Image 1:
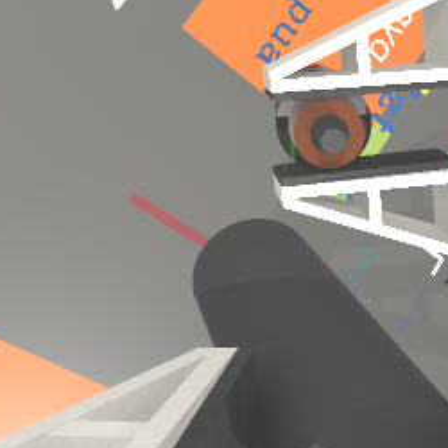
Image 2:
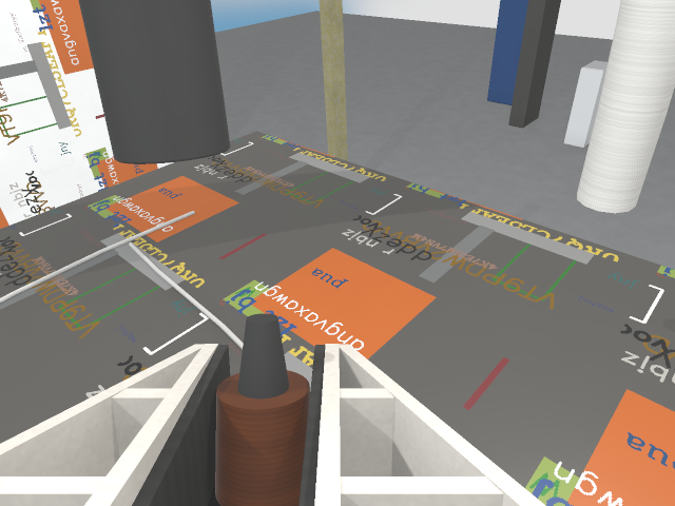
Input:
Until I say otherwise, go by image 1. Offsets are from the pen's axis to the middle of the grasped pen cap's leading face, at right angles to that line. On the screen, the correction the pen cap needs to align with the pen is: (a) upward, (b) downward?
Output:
(a) upward

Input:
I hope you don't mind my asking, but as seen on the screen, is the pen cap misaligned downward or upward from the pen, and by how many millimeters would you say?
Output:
Downward, 14.6 mm

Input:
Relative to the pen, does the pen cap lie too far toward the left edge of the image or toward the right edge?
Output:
It lies too far toward the left edge.

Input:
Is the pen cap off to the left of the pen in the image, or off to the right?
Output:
It's off to the left.

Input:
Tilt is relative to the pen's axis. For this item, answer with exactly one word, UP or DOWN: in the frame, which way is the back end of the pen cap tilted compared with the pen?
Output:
DOWN

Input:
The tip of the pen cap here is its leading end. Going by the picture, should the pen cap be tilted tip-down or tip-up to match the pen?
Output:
tip-down

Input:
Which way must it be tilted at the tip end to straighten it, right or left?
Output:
right
